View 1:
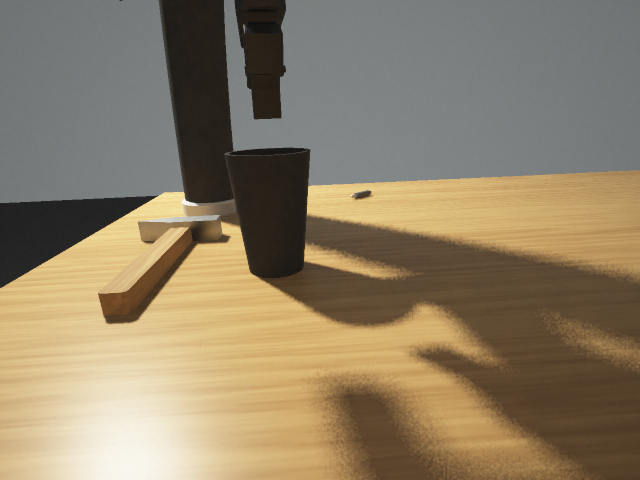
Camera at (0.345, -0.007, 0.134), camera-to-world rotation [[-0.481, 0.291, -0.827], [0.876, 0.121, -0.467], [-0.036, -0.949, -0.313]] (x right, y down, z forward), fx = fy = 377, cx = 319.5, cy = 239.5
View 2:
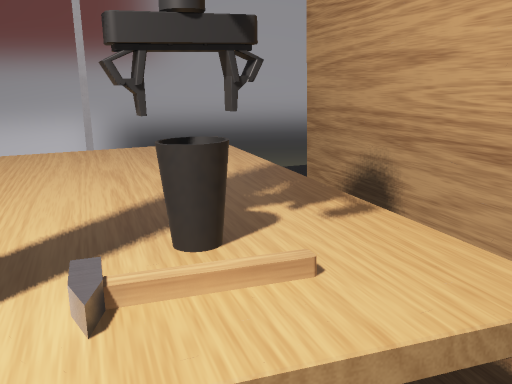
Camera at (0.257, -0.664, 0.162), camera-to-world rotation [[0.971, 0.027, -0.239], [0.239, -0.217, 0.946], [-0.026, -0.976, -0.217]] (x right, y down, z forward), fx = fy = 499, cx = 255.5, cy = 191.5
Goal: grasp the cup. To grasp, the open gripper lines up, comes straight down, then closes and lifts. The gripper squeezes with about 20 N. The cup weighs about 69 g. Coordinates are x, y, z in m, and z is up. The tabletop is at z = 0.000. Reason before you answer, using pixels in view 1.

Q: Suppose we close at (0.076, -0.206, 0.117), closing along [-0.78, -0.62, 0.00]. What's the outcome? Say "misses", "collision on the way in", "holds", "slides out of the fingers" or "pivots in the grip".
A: Open fingertips: (265, 136) and (269, 141)
Their height above the table: 0.117 m
Way in: clear.
Between the pads: nothing. They close 0.011 m short of it.
Answer: misses
